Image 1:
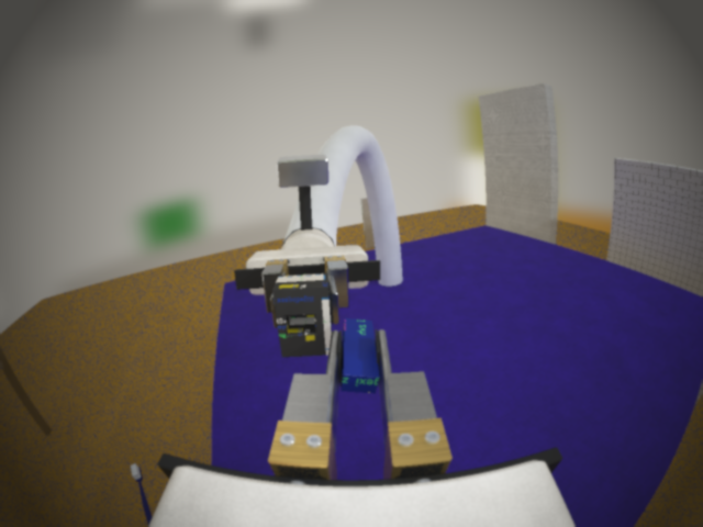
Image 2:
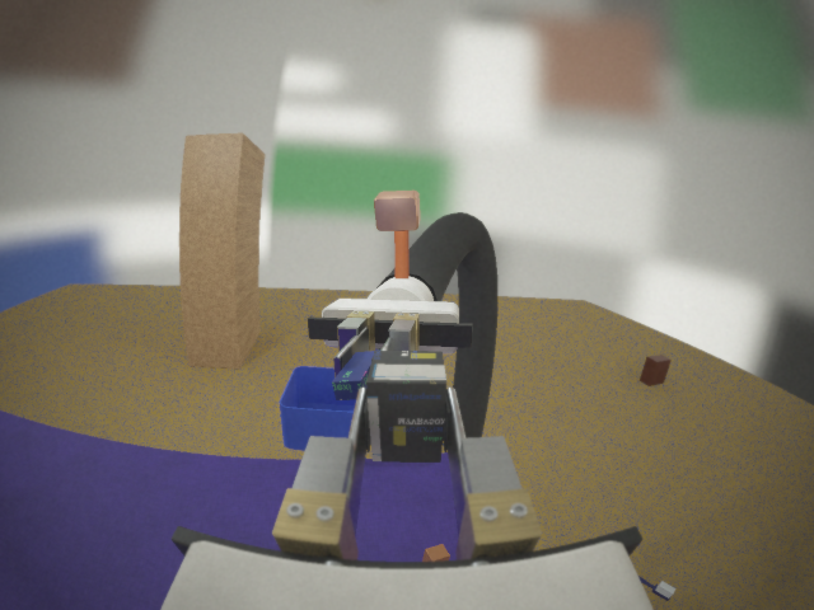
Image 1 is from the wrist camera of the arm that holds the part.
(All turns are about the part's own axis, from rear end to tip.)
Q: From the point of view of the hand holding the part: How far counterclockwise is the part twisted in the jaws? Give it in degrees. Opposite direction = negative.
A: -8
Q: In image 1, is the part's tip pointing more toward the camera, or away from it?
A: Away
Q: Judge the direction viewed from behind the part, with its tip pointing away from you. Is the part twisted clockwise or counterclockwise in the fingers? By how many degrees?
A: Clockwise, 8°
